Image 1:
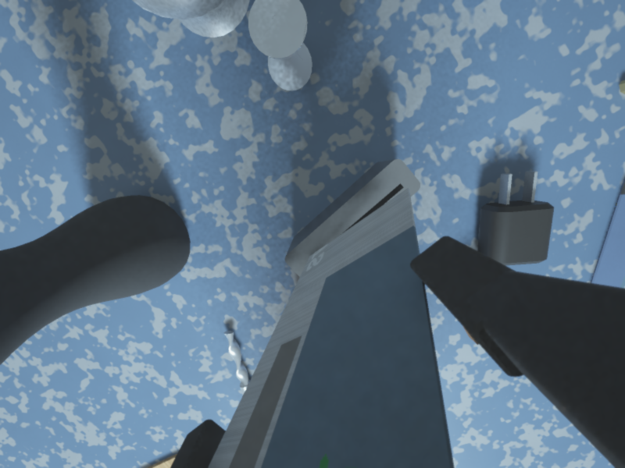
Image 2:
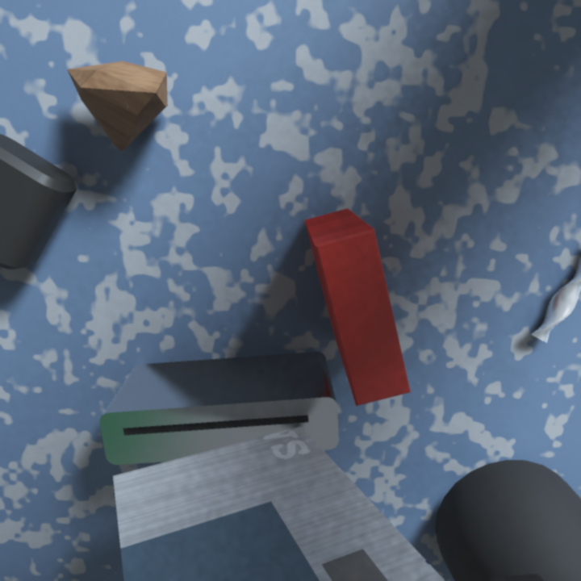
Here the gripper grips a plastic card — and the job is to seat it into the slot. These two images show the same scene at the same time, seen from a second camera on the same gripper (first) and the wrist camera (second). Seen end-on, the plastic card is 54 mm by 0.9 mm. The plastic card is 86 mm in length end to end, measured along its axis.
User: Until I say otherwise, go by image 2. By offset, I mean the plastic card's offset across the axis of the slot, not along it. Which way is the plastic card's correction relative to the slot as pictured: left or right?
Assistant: Left
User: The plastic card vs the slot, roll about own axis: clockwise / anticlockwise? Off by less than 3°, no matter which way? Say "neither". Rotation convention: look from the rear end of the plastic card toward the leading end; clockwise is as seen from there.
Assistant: neither
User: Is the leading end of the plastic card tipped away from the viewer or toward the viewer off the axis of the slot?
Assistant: Away
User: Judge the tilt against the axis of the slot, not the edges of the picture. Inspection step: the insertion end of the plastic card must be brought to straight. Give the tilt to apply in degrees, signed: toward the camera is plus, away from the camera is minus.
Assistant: 9.0°
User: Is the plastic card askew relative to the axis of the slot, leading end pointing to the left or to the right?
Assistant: Left
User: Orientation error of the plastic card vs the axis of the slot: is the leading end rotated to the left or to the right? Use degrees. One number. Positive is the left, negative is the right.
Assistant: +18.9
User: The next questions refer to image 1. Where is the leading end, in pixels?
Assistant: (353, 226)
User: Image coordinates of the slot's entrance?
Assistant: (354, 226)
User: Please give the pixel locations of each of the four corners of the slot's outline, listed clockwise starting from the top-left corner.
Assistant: (308, 261), (400, 183), (403, 187), (312, 265)
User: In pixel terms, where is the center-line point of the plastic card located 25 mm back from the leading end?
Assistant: (343, 260)
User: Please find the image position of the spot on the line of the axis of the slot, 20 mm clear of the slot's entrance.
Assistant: (360, 237)
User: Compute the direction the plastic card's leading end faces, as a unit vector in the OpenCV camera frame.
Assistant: [0.26, -0.49, 0.83]
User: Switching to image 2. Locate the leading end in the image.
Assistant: (213, 450)
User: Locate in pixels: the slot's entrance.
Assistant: (216, 425)
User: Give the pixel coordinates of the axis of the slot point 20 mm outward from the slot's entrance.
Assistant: (207, 464)
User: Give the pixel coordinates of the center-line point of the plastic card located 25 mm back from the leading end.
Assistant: (237, 499)
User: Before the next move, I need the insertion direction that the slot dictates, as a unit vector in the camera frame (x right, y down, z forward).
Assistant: [-0.02, -0.26, 0.97]
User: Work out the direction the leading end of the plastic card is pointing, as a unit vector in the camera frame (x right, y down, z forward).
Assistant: [-0.37, -0.17, 0.91]
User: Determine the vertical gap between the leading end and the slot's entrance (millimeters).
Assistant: 10
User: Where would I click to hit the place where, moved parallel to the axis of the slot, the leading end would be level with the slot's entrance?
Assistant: (217, 432)
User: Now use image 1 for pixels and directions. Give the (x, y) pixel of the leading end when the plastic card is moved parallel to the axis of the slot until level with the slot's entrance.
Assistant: (350, 222)
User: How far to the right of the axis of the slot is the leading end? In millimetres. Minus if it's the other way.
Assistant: -2
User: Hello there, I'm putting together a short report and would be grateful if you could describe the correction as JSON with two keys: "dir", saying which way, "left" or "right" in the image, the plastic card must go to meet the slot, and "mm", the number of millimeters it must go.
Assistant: {"dir": "right", "mm": 2}
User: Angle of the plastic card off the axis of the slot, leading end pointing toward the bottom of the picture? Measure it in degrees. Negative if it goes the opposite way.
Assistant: -15.9
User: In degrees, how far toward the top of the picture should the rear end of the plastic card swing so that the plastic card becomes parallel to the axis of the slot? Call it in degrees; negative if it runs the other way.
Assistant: +15.9
